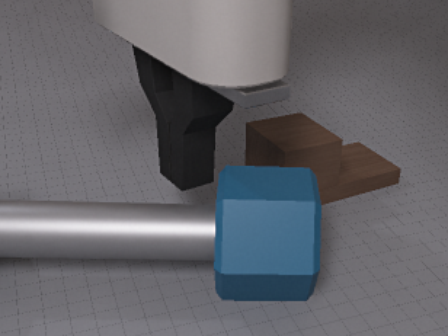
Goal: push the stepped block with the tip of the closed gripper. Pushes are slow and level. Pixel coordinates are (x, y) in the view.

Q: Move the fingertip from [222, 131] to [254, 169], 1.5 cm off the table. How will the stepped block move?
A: It slides, and turns counterclockwise by about 30° (seen from above).
